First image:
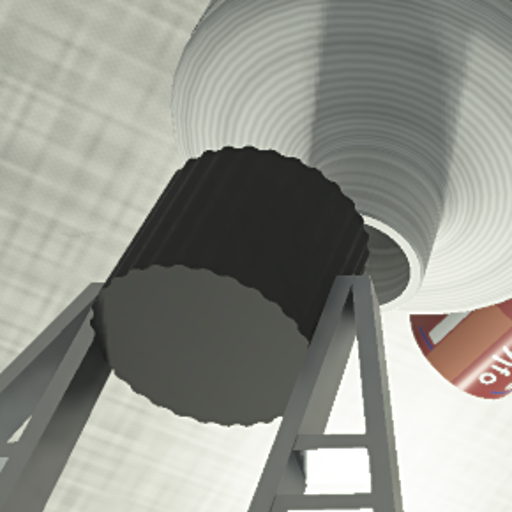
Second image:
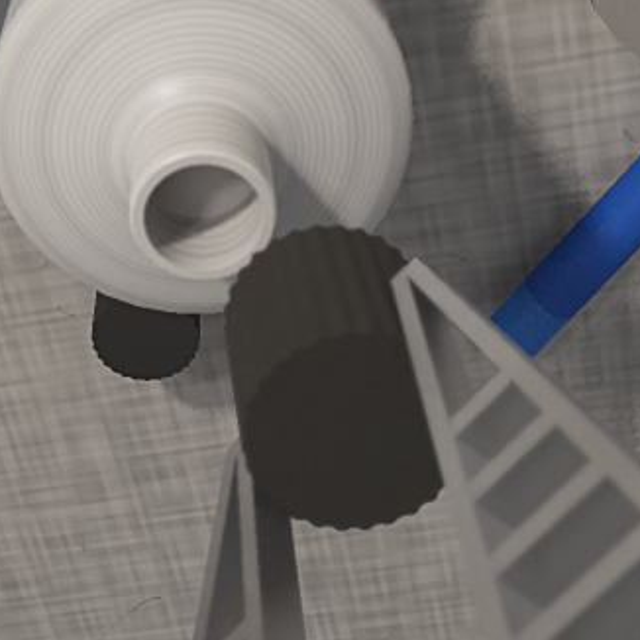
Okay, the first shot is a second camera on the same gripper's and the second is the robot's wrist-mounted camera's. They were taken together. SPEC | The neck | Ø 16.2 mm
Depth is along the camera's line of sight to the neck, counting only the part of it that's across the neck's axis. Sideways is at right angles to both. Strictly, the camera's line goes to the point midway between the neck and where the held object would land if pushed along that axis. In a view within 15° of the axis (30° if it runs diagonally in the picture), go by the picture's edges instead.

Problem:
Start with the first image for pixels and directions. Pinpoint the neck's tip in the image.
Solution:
[352, 264]
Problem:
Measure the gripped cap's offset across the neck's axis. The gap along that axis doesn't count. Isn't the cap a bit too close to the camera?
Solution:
Yes
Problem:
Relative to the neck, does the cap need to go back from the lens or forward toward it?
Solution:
Back from the lens, 10 mm.
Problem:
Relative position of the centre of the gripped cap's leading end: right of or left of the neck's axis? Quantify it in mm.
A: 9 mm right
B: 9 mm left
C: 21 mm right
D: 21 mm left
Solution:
B
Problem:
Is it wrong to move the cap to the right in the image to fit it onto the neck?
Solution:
No
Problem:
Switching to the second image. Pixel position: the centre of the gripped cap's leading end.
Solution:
[324, 315]
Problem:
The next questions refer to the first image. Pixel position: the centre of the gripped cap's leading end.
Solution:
[268, 228]
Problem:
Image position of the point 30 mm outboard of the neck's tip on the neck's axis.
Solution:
[282, 457]
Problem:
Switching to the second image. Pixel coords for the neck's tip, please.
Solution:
[203, 218]
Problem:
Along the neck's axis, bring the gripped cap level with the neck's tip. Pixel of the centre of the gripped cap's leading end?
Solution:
[314, 263]
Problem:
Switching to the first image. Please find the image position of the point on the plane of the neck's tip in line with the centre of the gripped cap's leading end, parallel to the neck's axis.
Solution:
[292, 173]
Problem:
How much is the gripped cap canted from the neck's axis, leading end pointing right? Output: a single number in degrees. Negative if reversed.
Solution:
+2.9
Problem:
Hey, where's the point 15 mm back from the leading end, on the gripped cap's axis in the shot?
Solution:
[218, 323]
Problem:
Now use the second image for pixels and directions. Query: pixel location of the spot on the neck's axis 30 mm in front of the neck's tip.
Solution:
[212, 397]
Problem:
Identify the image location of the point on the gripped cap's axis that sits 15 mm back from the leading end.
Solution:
[349, 406]
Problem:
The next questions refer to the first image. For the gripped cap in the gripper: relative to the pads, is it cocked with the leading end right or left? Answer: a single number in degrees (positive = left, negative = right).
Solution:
-2.9
